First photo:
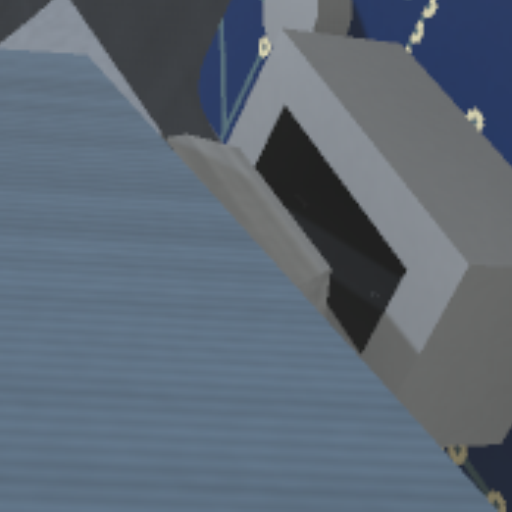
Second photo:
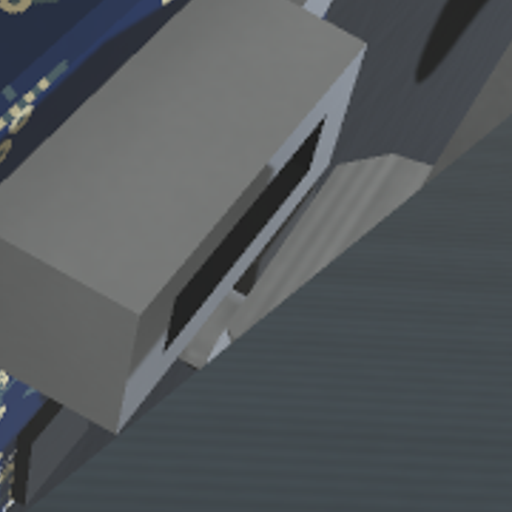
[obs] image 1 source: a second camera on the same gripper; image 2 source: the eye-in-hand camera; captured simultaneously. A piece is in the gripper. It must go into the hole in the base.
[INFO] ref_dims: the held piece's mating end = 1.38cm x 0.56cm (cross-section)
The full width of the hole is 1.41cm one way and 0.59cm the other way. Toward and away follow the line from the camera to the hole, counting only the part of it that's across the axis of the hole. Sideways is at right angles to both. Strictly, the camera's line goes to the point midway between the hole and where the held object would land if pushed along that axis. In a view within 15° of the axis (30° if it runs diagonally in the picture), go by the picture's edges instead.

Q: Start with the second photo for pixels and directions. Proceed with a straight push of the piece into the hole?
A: No. Swing the piece's back end 9° down in the image and 15° away from the camera, pivoting on its tip. Roll it 5° clockwise, as seen from its back end. Shift the piece 0.0006 m up in the image and 0.0009 m away from the camera. Then push it straight in.
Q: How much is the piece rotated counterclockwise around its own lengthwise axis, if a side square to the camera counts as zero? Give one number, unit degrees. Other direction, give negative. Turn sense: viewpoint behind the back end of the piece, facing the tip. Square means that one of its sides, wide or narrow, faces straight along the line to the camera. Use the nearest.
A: -28
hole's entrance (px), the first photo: x=320, y=222
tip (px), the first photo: x=278, y=237
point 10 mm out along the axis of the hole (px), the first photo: x=171, y=214
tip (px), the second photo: x=290, y=265
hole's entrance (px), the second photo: x=248, y=228
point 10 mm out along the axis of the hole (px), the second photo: x=405, y=315
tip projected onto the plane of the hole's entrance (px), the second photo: x=239, y=237
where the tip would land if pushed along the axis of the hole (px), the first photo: x=325, y=240
